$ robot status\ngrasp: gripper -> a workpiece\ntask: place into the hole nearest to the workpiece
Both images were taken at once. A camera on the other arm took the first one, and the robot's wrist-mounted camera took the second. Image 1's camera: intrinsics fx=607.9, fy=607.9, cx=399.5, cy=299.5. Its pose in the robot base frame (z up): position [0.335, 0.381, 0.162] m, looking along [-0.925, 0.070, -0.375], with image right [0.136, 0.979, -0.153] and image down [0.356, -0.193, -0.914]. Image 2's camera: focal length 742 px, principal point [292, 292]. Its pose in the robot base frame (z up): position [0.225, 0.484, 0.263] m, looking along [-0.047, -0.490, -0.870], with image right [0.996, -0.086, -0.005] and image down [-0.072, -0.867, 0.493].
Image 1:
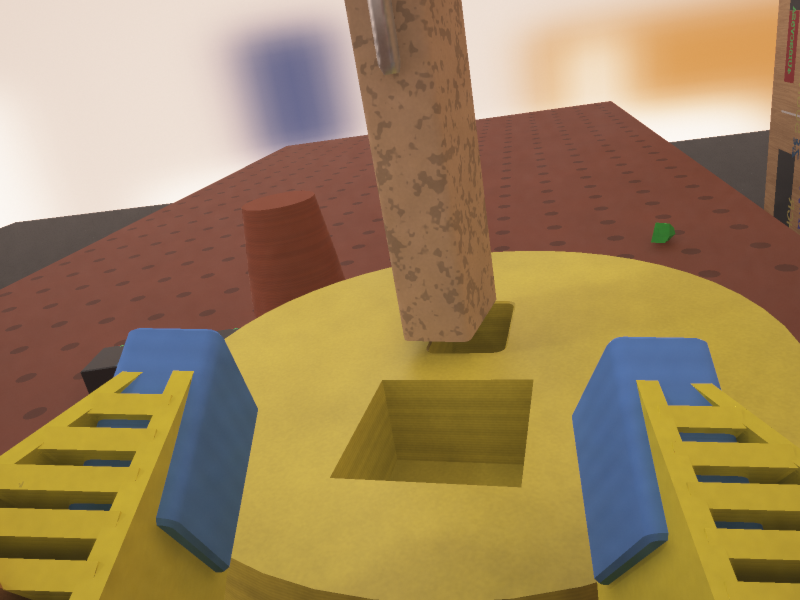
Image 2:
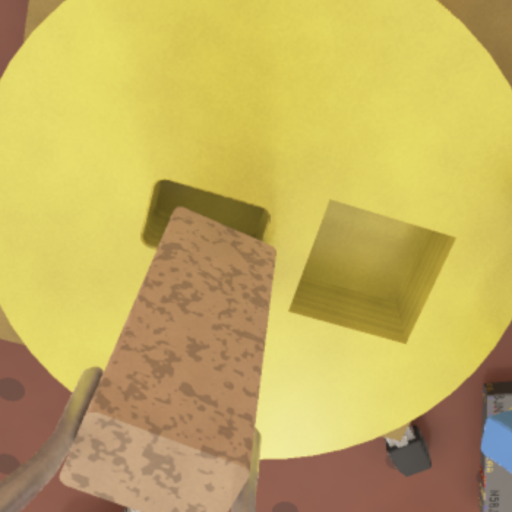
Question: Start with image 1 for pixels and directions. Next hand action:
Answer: Turn the workpiece 7 deg anticlockwise, as seen from its rear end. Move the workpiece 0.0050 m to the right and 0.0032 m away from the viewer. Then guide it straight in.
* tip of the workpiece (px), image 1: [452, 317]
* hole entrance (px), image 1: [473, 325]
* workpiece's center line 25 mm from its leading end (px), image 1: [438, 221]
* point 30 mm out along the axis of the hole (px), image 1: [459, 212]
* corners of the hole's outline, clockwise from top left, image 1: [448, 303], [514, 301], [503, 351], [426, 352]
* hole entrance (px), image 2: [205, 227]
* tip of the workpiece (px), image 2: [215, 254]
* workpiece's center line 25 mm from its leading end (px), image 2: [200, 306]
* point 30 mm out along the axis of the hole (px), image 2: [190, 286]
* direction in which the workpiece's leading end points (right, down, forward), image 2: [0.04, -0.50, 0.87]
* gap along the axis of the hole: 0.0043 m
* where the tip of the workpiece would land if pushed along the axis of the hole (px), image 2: [217, 246]
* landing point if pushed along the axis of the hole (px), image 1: [454, 333]
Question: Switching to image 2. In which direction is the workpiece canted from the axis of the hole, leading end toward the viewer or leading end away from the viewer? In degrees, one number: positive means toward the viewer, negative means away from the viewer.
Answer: +1
